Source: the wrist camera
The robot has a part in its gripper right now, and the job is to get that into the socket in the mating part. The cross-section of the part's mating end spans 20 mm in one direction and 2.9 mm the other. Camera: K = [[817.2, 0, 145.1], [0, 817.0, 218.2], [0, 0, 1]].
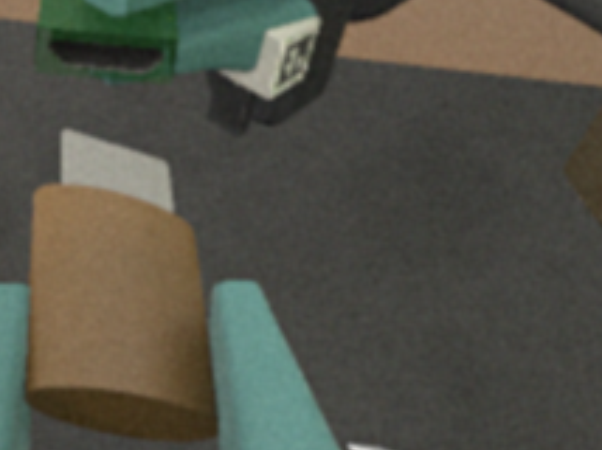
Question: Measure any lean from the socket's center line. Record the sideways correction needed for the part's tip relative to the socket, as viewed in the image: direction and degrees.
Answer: Right, 1.8°
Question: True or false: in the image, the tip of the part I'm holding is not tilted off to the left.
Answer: False
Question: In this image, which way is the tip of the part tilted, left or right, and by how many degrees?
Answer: Left, 1.8 degrees
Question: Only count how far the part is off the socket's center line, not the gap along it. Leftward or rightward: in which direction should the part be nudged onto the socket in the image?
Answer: Leftward
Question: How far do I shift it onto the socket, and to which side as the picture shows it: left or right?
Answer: 1 mm to the left
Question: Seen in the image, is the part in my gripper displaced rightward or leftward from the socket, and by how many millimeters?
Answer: Rightward, 1 mm
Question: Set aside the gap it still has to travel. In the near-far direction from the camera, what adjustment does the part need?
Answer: Move it nearer the camera.
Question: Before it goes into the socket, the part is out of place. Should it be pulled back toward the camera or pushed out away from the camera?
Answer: Pulled back
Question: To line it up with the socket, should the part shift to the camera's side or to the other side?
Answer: the camera's side
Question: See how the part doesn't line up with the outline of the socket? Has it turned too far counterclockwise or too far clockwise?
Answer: clockwise
